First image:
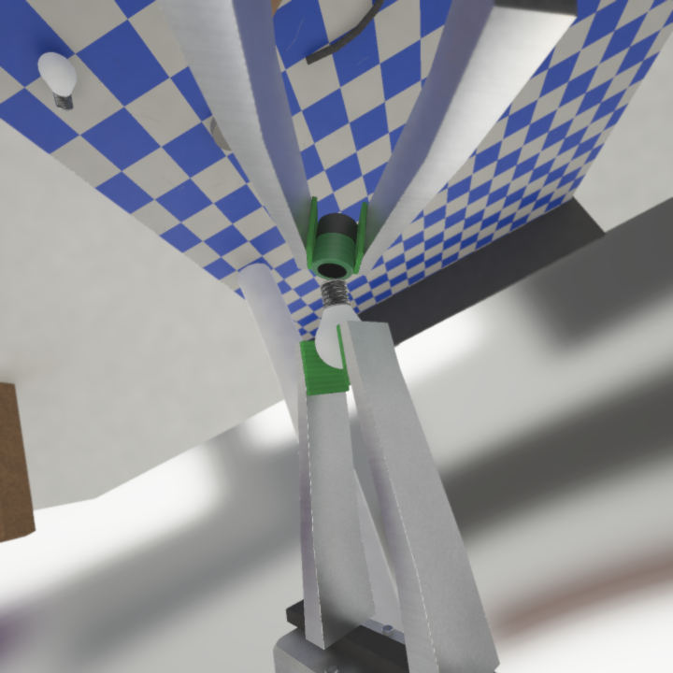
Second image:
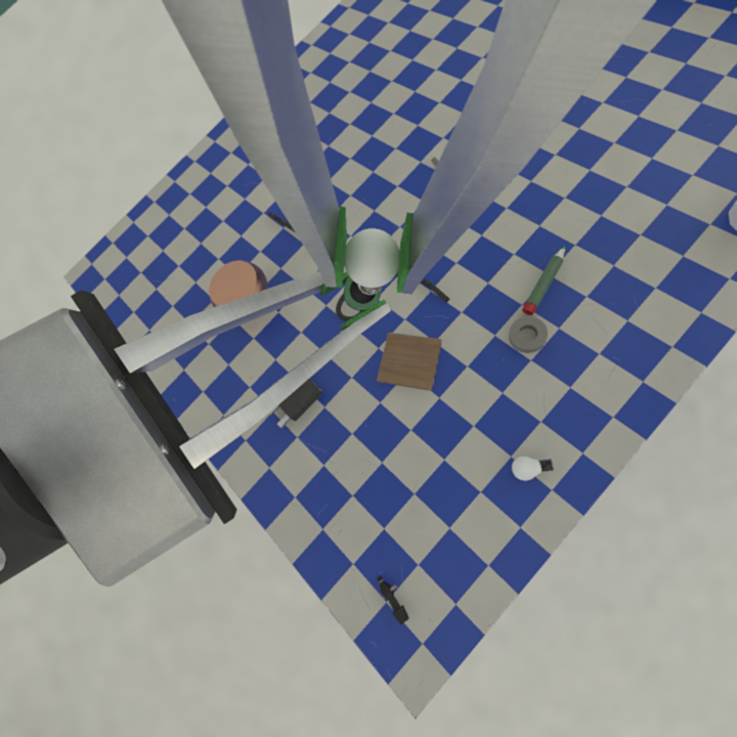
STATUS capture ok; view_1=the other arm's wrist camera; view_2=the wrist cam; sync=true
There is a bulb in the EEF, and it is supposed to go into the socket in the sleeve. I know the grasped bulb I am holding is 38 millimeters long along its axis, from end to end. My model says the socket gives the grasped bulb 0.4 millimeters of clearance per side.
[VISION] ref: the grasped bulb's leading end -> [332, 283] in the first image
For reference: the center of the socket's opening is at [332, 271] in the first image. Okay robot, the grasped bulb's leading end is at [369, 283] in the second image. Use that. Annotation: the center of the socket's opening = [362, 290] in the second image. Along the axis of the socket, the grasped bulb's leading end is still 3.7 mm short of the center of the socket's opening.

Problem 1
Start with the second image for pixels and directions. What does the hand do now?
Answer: Swing the bulb's tail end 2.4° right and 17.1° down in the image, pivoting on its leading end. Move the bulb 3.1 mm left and 3.0 mm down in the image. Then slide it straight in.
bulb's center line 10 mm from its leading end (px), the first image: [336, 305]
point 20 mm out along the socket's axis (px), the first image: [326, 313]
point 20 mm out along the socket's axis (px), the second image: [365, 287]
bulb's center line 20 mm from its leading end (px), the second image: [371, 265]
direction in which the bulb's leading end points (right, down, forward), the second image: [-0.03, 0.18, 0.98]
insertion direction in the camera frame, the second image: [-0.08, -0.12, 0.99]
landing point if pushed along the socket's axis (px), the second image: [369, 284]
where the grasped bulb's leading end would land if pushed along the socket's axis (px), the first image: [333, 276]
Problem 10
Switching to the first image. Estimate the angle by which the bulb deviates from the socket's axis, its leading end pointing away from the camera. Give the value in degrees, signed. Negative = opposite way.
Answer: -6.5
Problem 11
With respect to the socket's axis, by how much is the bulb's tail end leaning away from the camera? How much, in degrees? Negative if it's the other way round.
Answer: 6.5
